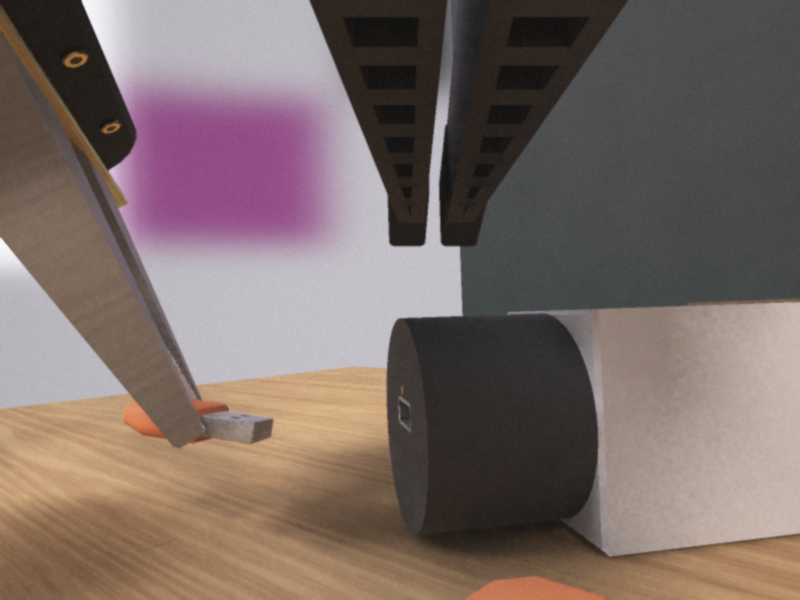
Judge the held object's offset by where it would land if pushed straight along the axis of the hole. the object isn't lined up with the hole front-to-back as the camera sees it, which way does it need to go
forward, toward the camera
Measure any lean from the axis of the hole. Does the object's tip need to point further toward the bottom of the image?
No
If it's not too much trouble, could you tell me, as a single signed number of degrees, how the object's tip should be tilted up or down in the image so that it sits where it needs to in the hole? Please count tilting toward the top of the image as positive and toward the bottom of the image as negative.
+11.7°
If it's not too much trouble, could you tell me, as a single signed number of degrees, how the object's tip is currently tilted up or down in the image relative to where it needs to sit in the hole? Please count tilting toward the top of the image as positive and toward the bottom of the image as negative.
-11.7°
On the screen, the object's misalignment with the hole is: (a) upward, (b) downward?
(b) downward
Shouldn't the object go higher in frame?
Yes
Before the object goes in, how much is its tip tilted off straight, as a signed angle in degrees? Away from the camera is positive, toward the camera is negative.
-16.9°
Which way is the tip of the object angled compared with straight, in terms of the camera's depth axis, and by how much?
Toward the camera, 16.9°
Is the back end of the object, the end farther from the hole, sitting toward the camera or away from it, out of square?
Away from it
